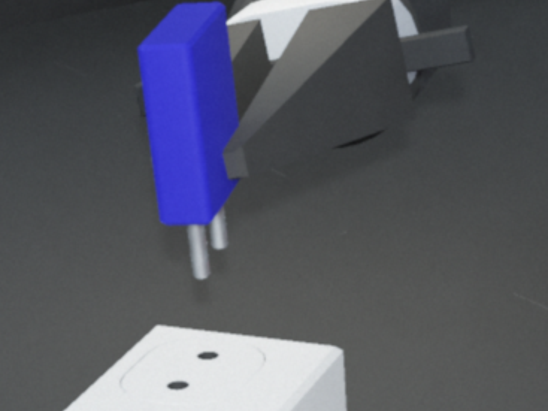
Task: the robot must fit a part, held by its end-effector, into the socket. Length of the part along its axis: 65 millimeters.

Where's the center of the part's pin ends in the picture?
(211, 261)

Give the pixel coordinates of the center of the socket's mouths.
(193, 370)

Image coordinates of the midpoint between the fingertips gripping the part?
(197, 170)

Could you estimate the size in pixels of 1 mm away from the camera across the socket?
1.6

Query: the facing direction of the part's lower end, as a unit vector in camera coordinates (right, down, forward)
[0.15, 0.94, 0.30]

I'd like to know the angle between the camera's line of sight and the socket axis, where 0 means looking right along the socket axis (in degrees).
66°

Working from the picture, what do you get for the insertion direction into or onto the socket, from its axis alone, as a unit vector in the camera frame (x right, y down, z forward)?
[0.11, 0.95, 0.29]

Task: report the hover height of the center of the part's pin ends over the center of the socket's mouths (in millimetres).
24 mm

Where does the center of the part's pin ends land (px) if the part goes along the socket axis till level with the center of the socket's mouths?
(217, 344)

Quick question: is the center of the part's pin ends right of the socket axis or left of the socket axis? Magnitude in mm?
right, 7 mm

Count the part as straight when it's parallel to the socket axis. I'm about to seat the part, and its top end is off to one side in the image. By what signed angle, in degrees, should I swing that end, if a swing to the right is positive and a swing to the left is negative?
3°

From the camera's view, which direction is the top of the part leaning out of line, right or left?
Left

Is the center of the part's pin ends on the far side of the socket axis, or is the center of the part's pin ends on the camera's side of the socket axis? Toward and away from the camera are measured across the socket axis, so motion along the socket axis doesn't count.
far side

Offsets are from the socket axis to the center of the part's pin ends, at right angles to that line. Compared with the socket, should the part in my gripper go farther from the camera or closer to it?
It should go closer to the camera.

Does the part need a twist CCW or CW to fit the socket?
It needs a 9° twist CW.

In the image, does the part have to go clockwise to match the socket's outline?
Yes.

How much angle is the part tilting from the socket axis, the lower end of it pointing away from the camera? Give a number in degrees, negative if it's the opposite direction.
1

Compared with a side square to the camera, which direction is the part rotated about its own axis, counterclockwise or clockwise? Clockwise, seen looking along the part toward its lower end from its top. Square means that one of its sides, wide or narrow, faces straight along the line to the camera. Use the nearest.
clockwise
